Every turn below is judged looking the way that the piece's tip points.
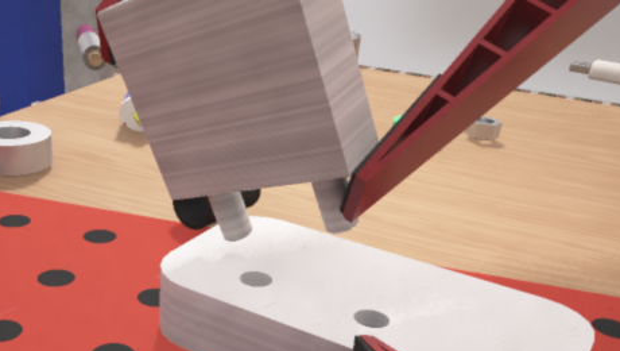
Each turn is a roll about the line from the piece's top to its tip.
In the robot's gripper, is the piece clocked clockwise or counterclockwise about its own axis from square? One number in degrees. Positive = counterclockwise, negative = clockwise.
+4
